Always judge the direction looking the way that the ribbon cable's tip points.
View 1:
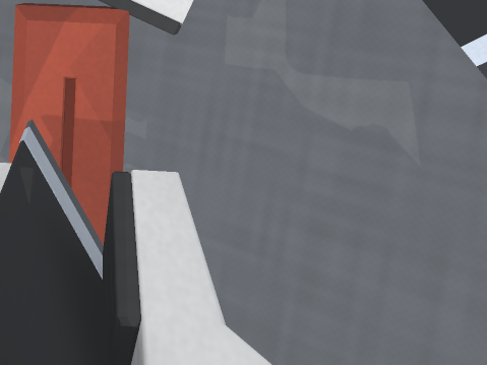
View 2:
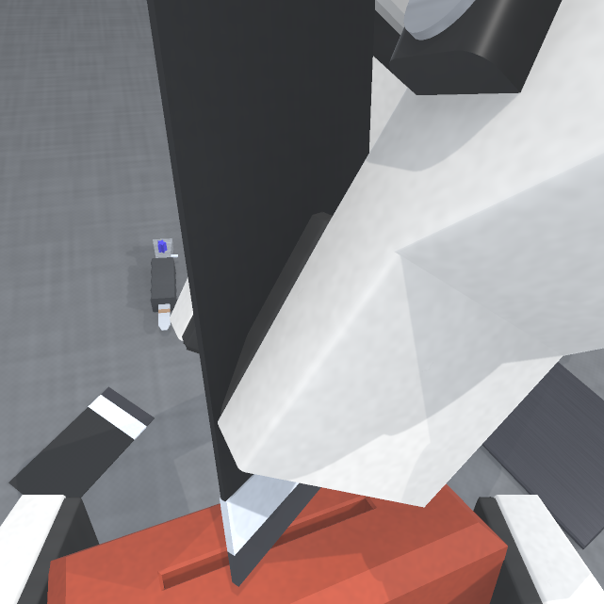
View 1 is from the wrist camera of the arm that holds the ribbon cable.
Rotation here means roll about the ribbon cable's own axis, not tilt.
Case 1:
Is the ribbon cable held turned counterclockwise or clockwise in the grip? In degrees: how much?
Counterclockwise, 31.9°
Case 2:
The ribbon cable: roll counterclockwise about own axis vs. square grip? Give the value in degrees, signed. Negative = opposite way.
+31.9
